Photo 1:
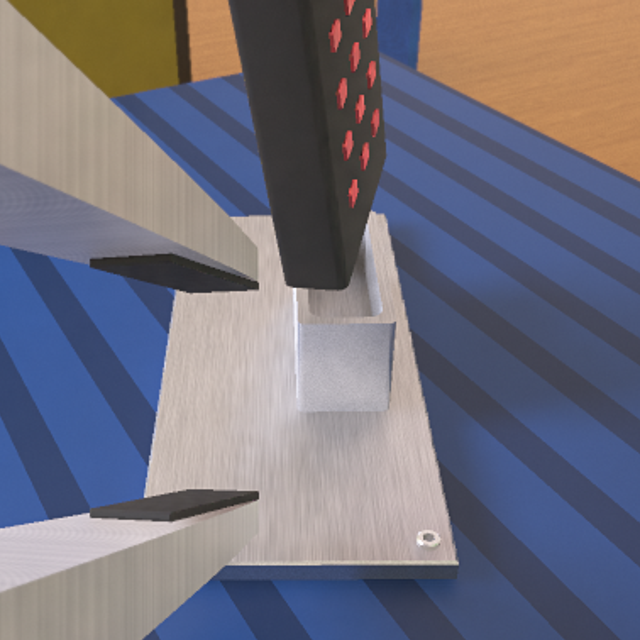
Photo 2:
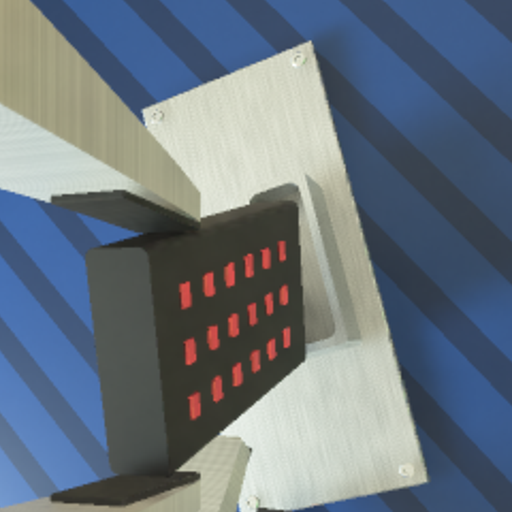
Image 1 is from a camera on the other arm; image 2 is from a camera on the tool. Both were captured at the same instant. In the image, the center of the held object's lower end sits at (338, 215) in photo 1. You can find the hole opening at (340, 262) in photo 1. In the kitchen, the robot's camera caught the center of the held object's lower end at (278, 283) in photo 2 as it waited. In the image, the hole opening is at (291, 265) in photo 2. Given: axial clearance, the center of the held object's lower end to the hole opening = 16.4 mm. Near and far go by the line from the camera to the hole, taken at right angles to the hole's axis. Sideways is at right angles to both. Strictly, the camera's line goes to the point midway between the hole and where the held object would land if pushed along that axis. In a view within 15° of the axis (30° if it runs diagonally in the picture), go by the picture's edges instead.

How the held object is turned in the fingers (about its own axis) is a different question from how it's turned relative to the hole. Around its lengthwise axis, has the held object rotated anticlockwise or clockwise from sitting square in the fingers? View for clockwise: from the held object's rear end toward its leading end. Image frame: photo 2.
Clockwise
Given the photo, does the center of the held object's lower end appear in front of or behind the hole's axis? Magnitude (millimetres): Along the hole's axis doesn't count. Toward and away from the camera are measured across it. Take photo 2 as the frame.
3.2 mm in front
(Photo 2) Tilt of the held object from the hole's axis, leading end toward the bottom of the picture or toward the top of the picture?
Up
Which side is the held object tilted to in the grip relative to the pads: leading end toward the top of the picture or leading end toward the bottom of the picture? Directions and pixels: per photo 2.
Up
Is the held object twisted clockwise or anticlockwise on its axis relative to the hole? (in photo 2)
Clockwise
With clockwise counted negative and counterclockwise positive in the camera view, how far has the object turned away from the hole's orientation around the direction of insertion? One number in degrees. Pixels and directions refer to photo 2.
-16°
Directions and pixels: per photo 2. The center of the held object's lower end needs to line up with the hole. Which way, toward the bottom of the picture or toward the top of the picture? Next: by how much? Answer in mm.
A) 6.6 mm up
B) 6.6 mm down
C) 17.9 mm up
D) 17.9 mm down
A
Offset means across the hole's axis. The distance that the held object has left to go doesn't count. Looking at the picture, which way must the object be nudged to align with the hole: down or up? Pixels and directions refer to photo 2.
Up
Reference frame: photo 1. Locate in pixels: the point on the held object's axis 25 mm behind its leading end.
(326, 125)
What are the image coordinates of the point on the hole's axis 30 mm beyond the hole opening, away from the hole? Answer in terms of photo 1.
(344, 146)
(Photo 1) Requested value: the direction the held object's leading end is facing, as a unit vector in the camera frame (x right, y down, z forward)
[0.17, 0.61, 0.77]
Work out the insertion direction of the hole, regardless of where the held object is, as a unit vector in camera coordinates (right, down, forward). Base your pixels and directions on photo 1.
[0.03, 0.79, 0.61]
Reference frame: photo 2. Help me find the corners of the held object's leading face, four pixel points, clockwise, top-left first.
(250, 202), (297, 199), (306, 363), (261, 361)
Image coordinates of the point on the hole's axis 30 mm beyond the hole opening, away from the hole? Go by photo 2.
(264, 253)
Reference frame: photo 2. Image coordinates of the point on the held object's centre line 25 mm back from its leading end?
(247, 301)
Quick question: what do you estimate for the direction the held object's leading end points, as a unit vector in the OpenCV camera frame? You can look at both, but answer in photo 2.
[0.42, -0.27, 0.87]
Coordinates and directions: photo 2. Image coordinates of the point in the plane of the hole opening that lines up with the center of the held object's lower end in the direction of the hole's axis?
(293, 288)
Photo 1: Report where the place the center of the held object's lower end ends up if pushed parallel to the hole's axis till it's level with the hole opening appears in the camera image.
(336, 277)
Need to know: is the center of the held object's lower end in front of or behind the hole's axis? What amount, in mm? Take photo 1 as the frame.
7.3 mm in front
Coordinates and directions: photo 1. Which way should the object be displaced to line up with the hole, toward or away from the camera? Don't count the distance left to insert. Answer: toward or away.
away
